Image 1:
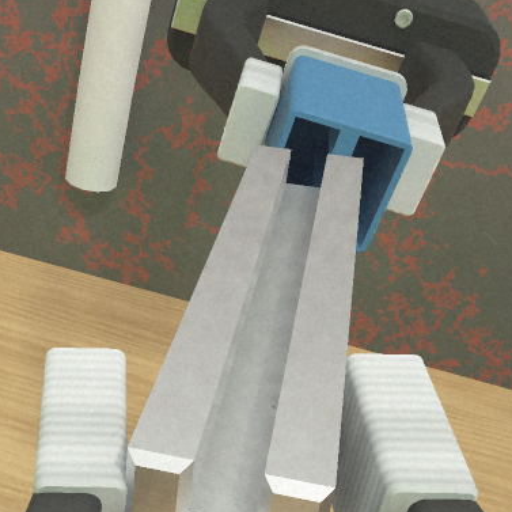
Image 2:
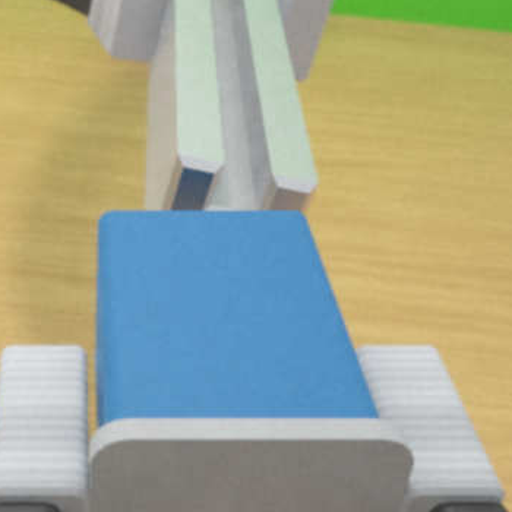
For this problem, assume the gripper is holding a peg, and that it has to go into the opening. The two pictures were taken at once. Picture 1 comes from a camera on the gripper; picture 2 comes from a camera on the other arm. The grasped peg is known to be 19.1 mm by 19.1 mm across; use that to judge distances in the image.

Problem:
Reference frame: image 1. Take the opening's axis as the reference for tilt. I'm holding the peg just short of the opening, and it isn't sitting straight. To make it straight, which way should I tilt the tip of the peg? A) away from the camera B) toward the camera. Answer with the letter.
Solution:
B
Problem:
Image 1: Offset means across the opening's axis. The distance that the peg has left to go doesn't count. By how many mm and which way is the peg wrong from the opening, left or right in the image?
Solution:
5.2 mm left
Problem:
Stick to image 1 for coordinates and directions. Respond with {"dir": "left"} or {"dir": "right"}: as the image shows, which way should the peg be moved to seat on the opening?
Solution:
{"dir": "right"}
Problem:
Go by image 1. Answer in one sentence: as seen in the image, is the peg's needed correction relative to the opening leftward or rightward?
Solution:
Its needed correction is rightward.
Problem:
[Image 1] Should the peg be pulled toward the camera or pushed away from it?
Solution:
pushed
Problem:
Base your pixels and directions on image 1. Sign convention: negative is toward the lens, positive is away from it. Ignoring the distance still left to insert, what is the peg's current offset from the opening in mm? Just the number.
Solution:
-2.5
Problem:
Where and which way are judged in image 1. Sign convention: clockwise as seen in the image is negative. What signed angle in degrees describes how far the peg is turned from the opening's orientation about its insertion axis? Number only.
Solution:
11.1
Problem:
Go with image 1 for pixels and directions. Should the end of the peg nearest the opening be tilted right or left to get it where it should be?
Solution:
left
